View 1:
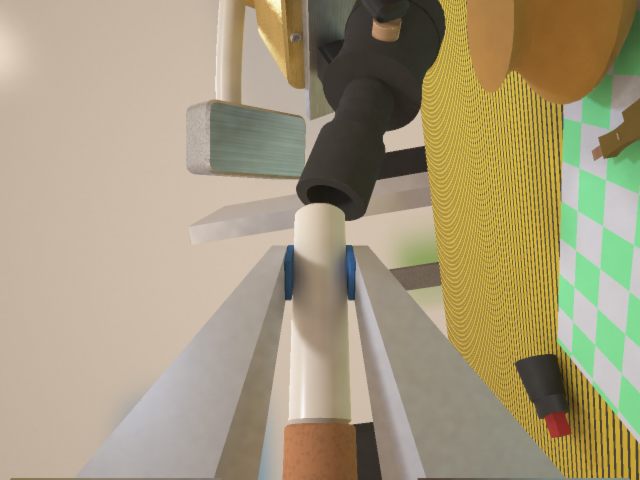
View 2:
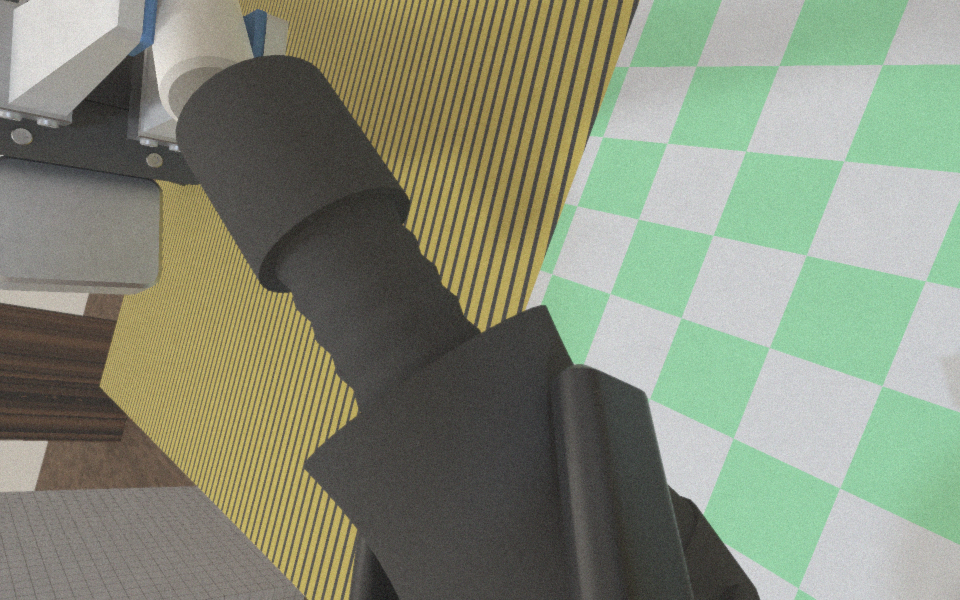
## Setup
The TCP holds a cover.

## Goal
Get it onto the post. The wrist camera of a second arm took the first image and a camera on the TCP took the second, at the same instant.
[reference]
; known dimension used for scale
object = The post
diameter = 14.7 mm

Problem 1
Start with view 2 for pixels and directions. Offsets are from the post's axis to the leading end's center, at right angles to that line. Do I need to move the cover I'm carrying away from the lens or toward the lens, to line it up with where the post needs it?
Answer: I need to move it away from the lens.
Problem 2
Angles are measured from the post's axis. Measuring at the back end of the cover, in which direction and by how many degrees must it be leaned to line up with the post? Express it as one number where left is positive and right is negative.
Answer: +16°
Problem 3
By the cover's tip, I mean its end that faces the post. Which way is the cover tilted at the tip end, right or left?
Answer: Left
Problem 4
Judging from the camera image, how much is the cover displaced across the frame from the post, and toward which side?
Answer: 5 mm toward the right
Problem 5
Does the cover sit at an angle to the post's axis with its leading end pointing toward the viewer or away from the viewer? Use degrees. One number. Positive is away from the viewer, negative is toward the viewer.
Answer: -9
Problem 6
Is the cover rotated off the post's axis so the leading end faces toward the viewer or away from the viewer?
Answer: toward
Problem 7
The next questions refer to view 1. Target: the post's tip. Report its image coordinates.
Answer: [320, 214]
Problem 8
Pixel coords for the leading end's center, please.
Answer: [330, 200]
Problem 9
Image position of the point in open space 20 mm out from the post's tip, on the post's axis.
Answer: [320, 159]
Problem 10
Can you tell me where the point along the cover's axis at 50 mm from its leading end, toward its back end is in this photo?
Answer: [372, 89]
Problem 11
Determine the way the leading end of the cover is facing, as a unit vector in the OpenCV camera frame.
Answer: [-0.32, 0.84, -0.43]
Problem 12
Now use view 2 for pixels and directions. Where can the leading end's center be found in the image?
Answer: [256, 117]
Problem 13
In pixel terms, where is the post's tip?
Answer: [214, 101]
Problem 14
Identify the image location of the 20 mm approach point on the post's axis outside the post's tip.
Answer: [235, 200]
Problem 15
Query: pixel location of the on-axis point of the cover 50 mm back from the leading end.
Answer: [443, 405]
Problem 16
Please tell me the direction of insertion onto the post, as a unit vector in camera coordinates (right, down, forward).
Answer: [-0.35, -0.84, 0.43]
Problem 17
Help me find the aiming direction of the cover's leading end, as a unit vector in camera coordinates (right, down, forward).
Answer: [-0.56, -0.81, 0.19]
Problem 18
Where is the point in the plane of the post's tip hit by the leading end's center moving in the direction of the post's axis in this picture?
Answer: [247, 80]
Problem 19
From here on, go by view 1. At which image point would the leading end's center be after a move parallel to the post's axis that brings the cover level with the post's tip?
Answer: [330, 223]
